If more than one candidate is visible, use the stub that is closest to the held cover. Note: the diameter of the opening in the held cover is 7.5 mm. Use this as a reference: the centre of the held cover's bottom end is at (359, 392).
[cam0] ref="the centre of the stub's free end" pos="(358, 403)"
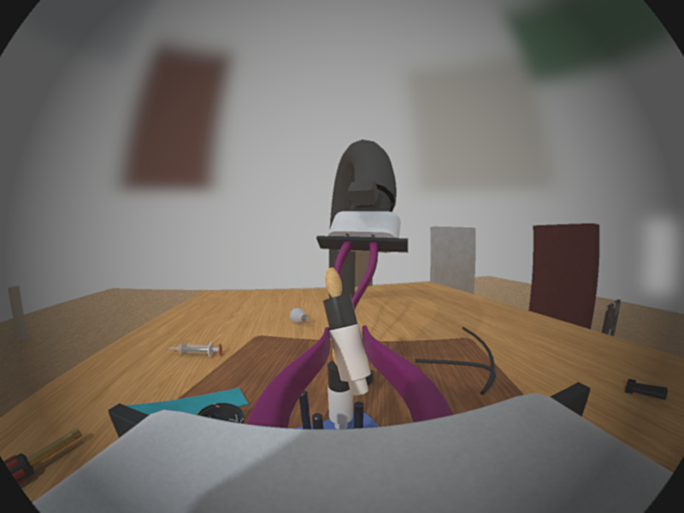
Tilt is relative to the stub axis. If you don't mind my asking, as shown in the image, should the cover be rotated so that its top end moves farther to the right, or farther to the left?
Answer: Its top end should move 14° farther to the right.

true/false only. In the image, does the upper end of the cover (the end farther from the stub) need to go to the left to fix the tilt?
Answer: false

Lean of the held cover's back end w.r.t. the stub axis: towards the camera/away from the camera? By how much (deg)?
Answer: away, 18°

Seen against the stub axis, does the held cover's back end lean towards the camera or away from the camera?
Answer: away

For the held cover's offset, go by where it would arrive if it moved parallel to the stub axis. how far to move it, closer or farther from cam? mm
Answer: farther, 5 mm
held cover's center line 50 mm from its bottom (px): (341, 319)
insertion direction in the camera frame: [0.02, 1.00, 0.06]
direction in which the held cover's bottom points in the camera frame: [0.23, 0.94, -0.25]
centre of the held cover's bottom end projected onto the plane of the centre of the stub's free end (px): (359, 407)
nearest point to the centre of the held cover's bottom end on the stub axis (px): (359, 388)
